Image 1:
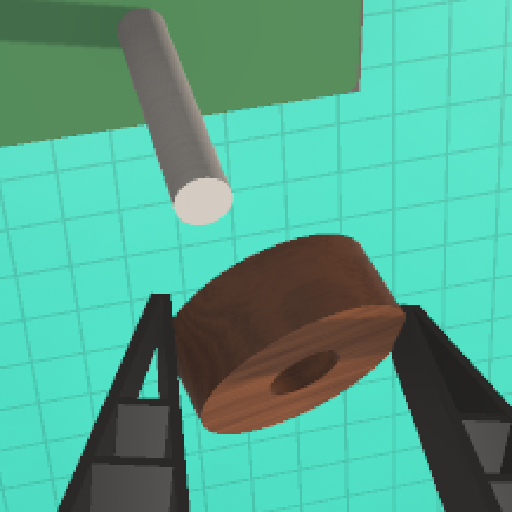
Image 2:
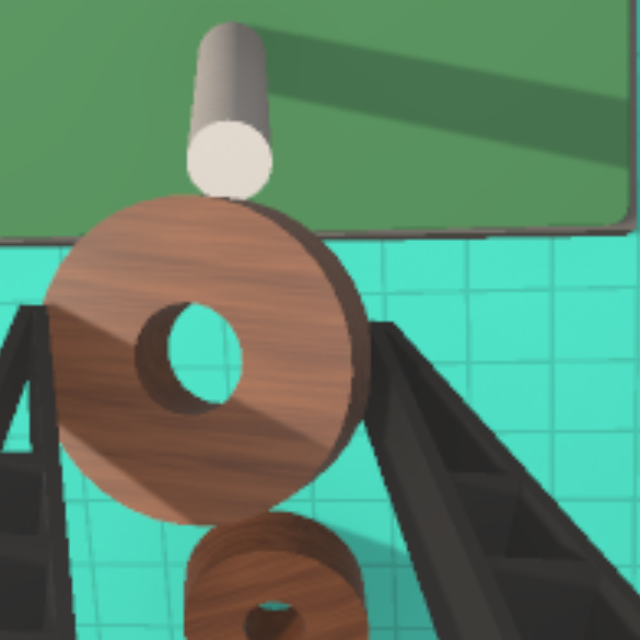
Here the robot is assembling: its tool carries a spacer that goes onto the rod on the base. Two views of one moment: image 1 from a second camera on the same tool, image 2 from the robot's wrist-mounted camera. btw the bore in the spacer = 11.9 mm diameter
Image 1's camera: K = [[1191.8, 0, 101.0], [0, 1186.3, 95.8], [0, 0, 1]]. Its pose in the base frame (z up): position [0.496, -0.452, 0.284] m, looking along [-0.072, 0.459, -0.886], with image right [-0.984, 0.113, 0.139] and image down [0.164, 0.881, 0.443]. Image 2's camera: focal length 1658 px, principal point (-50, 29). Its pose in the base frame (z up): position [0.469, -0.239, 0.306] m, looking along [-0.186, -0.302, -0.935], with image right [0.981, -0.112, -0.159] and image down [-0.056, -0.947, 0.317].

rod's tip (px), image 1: (203, 201)
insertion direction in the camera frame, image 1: [-0.15, -0.54, 0.83]
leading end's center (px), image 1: (264, 300)
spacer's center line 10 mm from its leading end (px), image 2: (195, 356)
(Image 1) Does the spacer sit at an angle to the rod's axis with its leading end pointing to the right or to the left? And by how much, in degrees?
left, 8°
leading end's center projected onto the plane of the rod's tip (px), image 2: (222, 237)
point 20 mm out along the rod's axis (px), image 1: (228, 271)
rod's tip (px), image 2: (229, 161)
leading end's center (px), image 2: (218, 350)
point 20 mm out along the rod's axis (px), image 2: (228, 206)
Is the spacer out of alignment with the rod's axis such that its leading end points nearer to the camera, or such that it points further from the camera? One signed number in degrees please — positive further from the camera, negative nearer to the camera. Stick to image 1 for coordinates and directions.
-21
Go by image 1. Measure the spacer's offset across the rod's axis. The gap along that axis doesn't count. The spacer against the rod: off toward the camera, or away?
toward the camera
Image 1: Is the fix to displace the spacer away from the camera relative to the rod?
Yes
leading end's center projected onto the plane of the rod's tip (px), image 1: (208, 155)
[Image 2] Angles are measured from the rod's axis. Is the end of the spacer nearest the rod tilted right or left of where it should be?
right
